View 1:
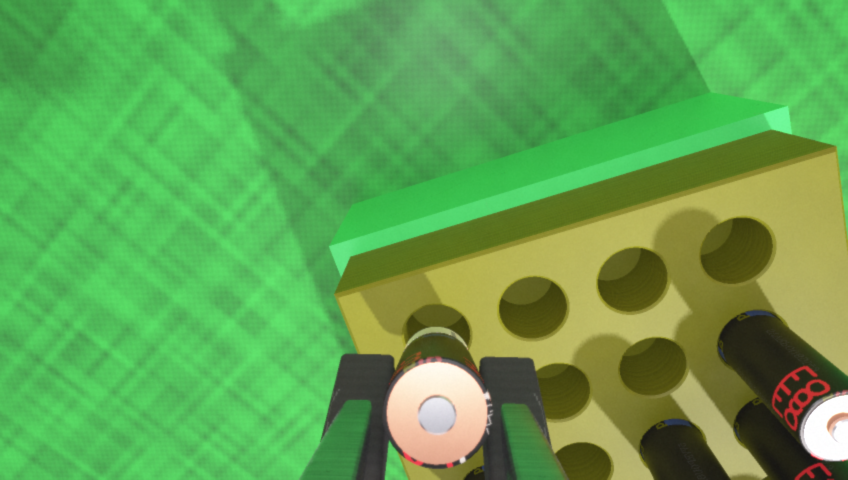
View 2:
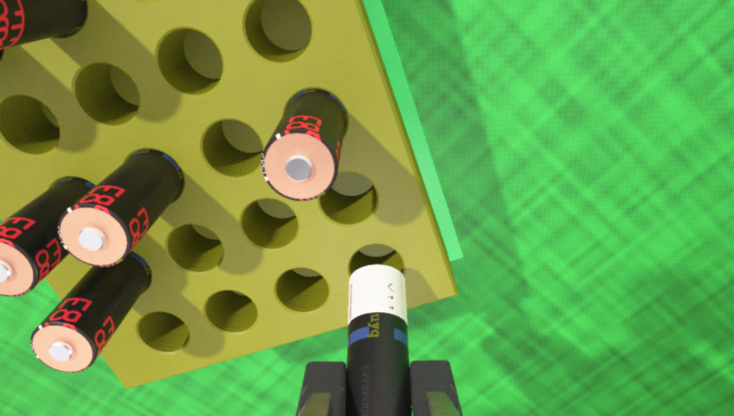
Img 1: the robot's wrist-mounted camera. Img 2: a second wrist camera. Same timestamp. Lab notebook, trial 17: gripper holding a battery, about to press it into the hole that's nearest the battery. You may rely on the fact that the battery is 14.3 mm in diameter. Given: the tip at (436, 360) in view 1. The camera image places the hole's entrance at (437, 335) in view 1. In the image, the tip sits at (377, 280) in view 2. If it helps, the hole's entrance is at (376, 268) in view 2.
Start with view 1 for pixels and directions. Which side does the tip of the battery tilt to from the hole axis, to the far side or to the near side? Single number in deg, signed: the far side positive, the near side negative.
22

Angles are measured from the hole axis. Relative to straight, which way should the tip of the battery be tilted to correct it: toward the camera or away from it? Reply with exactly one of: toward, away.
toward

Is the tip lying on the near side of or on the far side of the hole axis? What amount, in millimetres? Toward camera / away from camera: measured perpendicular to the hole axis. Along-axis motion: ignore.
Far side, 1.7 mm

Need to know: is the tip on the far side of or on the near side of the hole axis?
Far side

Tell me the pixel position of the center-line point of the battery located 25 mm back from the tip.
(436, 380)

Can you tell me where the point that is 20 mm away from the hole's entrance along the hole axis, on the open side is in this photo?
(436, 384)

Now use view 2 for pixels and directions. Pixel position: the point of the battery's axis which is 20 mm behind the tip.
(377, 351)

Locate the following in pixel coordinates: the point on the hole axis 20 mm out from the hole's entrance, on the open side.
(377, 313)

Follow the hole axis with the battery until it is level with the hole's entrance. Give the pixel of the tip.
(376, 263)

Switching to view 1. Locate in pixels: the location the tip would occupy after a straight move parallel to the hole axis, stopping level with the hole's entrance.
(436, 342)
